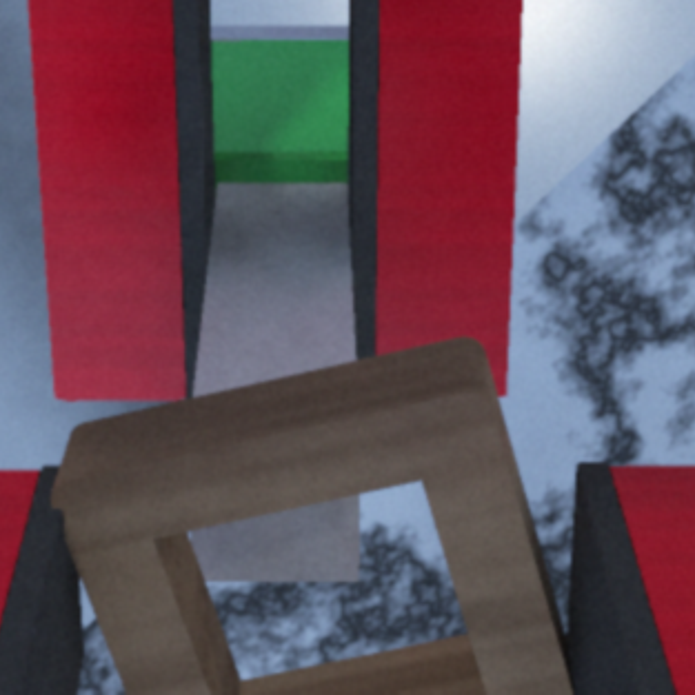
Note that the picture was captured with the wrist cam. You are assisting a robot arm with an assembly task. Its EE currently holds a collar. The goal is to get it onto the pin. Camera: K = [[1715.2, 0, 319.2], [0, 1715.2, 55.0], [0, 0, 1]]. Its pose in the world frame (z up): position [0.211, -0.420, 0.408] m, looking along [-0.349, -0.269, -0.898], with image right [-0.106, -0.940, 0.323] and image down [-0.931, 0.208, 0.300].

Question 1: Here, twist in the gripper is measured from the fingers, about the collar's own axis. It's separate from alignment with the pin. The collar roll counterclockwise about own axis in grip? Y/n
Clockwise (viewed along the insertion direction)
yes
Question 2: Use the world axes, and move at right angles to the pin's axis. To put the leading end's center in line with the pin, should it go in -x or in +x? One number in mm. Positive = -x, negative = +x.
+1
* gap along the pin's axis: 7 mm
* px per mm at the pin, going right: 13.8
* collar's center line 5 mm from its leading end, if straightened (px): (328, 601)
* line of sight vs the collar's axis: 37 degrees
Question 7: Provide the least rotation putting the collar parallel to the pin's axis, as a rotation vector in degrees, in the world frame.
[3, 0, 0]
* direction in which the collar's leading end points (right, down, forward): [0.04, -0.35, 0.94]
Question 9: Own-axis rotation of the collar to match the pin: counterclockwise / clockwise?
clockwise
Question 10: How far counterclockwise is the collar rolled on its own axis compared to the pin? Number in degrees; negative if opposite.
+16
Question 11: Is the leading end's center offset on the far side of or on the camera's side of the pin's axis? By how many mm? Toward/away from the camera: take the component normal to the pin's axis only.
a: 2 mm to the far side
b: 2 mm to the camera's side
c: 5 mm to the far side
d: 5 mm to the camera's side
b
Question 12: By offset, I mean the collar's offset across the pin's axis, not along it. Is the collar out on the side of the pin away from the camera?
No
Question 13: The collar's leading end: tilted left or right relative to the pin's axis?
right
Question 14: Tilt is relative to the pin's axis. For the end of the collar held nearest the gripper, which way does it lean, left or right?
left
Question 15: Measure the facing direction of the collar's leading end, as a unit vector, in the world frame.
[-0.01, -0.36, -0.93]
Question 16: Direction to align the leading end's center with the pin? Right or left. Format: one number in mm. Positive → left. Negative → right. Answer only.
+4
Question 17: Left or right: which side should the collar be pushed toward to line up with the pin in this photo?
left
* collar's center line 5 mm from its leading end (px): (324, 601)
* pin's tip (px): (274, 511)
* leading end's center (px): (327, 553)
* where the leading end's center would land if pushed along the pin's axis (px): (326, 491)
